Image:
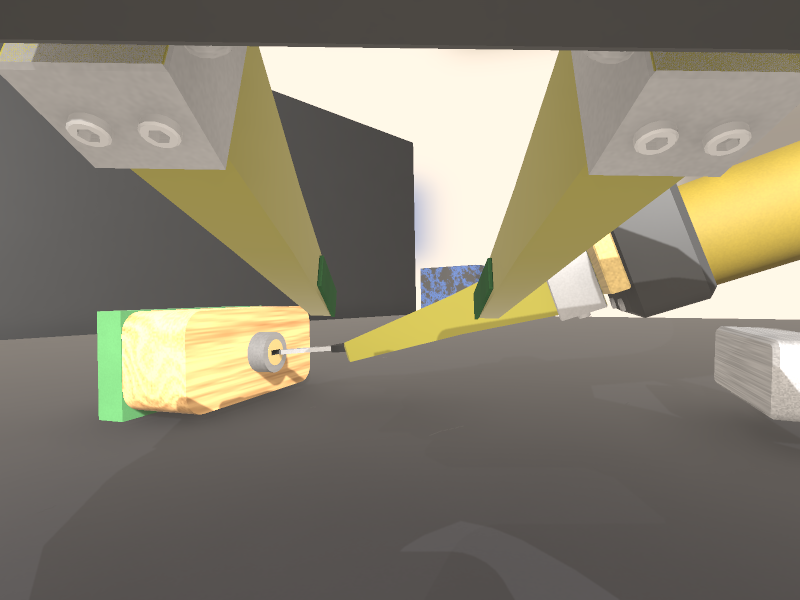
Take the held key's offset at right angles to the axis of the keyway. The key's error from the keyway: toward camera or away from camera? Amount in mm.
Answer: Away from camera, 3.7 mm.
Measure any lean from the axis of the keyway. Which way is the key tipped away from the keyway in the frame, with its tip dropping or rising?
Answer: dropping
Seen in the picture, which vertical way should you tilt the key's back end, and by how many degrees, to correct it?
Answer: Down, 5°
